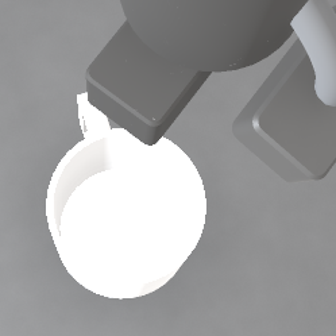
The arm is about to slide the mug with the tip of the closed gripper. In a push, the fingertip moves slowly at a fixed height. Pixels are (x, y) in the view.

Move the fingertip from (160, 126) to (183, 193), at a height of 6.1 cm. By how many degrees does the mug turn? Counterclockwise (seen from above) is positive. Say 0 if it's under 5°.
-33

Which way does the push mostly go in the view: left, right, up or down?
down
